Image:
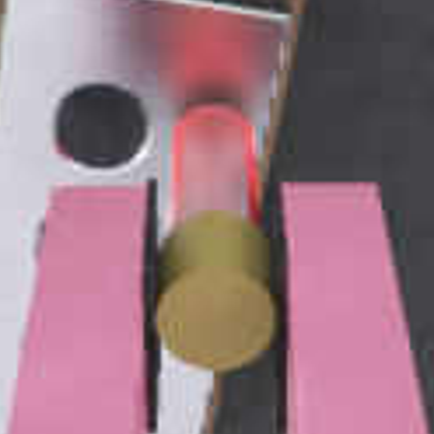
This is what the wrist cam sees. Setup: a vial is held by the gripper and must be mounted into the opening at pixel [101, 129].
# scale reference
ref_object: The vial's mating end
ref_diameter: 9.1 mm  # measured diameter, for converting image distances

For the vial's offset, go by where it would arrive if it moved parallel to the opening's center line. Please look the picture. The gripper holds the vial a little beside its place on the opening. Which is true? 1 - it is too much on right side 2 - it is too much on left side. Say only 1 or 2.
1

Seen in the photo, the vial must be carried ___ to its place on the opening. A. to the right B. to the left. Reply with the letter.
B

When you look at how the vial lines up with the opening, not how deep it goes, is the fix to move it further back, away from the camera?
Yes

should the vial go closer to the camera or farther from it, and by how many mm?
farther from the camera, 1.4 mm
